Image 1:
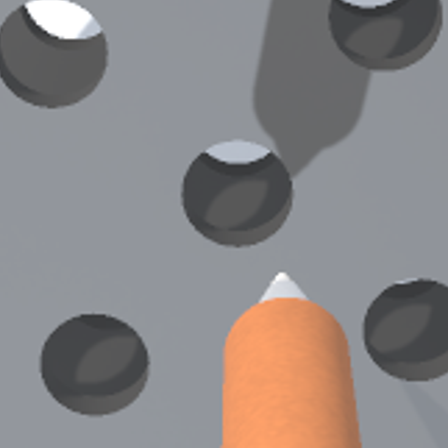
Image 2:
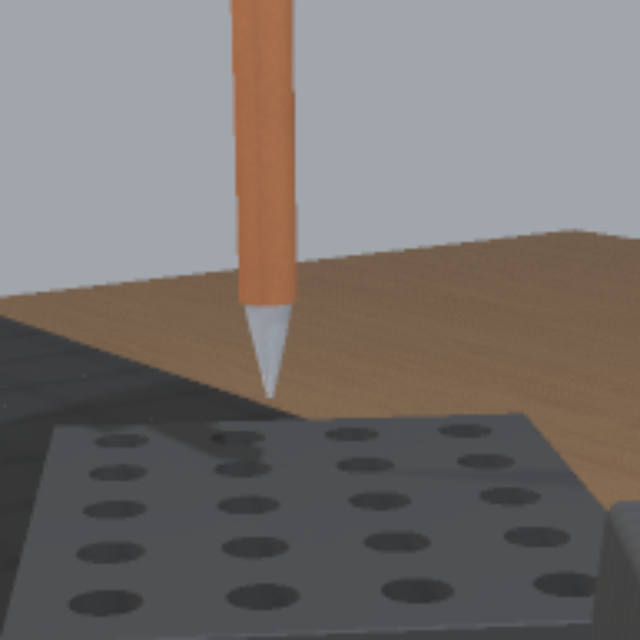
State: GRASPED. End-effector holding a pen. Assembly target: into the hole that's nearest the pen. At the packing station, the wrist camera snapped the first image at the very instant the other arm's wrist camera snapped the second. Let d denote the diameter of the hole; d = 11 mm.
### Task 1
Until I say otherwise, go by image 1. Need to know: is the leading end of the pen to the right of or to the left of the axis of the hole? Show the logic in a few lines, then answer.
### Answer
Leading end at (282, 277), hole at (237, 194)
Gap along the axis ≈ 13.5 mm
Pushed straight in, it lands at (280, 227)
Its miss has a component of 41.9 px right
Scale that way ≈ 10.16 px/mm
Offset = 41.9 / 10.16 = 4.1 mm
=> right
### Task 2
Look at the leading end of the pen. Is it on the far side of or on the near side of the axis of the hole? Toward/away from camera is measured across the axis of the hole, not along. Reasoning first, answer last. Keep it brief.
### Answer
Image 1: leading end at (282, 277), hole at (237, 194)
Image 2: leading end at (270, 397), hole at (242, 469)
Let g be the gap along the axis, d the offset away from image 1's camera, and s the offset to the right in image 1
s ≈ 4.1 mm
In image 1 it looks 7.6 mm out along the axis: 0.33 g + 0.94 d - 0.03 s = 7.6
In image 2 it looks 13.0 mm out along the axis: 0.96 g - 0.2 d + 0.18 s = 13.0
Solving: g = 13.5 mm, d = 3.5 mm
=> far side
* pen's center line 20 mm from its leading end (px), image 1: (287, 368)
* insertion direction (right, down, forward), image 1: [0.00, -0.22, 0.98]
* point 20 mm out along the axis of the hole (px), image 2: (239, 362)
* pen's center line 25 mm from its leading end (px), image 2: (267, 259)
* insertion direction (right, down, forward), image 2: [0.00, 0.93, 0.36]
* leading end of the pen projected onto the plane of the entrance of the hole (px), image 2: (271, 468)
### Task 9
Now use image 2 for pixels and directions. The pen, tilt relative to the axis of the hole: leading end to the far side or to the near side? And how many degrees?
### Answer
0 deg
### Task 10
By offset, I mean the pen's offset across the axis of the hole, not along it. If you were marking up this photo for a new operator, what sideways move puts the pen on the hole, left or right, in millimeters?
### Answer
Left, 5.4 mm
